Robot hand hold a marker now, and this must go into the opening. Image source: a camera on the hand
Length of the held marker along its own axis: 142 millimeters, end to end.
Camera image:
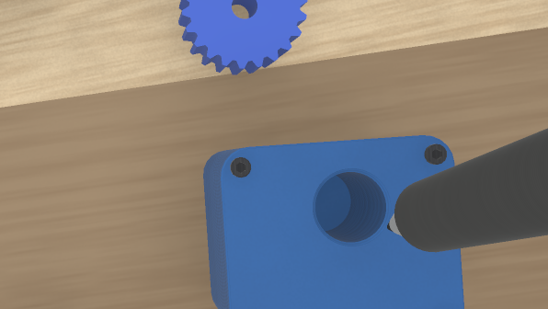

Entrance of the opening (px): x=351, y=207
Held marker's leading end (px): x=390, y=226
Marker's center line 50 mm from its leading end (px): x=477, y=202
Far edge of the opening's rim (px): x=386, y=215
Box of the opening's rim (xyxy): [316, 172, 387, 242]
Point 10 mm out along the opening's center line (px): x=363, y=209
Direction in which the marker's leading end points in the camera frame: [0.02, 0.18, 0.98]
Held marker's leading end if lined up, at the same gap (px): x=355, y=208
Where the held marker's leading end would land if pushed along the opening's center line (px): x=385, y=225

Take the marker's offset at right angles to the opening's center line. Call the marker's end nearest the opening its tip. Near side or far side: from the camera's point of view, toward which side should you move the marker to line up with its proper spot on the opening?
Near side

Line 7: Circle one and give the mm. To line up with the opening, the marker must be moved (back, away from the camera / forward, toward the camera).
Forward, toward the camera, 10 mm

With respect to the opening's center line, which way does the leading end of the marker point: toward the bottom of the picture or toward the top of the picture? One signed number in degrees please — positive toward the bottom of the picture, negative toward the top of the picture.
10.4

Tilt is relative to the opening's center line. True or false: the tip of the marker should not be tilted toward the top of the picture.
False
